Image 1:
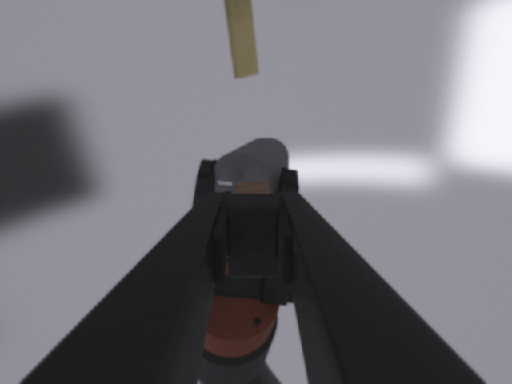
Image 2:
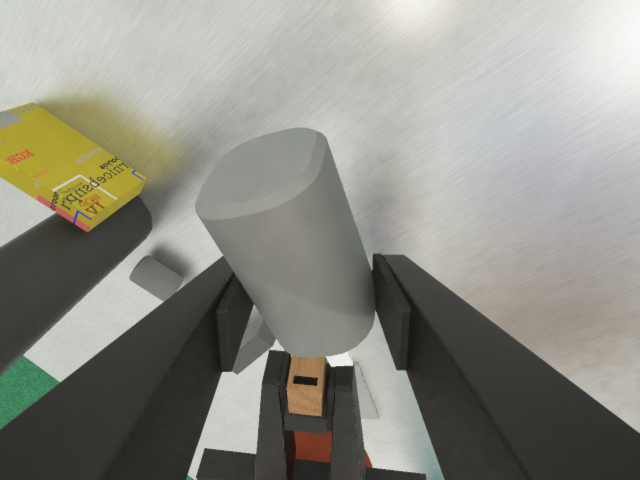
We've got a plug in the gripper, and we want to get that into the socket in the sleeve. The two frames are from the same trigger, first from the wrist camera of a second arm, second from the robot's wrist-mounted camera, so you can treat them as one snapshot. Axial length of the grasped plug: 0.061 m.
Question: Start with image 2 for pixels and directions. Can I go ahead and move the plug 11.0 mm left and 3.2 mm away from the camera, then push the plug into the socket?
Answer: Not yet. Swing the plug's back end 18.6° right and 2.1° toward the camera, pivoting on its tip. Then make that move, and slide it straight in.
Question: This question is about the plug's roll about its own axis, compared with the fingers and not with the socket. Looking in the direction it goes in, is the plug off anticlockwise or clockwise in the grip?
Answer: clockwise
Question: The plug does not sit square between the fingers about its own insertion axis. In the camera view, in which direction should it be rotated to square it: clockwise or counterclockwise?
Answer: Counterclockwise
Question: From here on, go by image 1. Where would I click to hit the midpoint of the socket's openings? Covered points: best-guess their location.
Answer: (252, 206)
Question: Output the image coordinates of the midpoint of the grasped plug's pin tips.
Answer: (225, 198)
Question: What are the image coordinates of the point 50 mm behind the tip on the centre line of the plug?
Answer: (261, 168)
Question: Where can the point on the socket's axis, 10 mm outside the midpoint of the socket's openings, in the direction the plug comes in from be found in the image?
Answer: (252, 197)
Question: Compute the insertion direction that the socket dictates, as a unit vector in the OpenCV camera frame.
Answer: [0.00, 0.29, -0.96]
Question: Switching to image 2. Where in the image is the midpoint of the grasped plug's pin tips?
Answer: (344, 344)
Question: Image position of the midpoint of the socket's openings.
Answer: (307, 362)
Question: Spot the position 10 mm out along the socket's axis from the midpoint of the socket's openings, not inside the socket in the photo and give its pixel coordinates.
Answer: (307, 344)
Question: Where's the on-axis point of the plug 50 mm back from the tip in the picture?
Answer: (280, 208)
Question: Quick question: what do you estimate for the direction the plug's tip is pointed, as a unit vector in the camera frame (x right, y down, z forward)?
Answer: [0.32, 0.75, 0.58]
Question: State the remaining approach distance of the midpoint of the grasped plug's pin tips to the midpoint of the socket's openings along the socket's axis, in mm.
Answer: 15.6 mm
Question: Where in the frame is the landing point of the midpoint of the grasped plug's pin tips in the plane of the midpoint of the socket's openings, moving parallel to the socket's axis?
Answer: (342, 372)
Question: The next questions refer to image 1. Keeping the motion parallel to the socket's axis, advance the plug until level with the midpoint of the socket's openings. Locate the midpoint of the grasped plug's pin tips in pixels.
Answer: (221, 213)
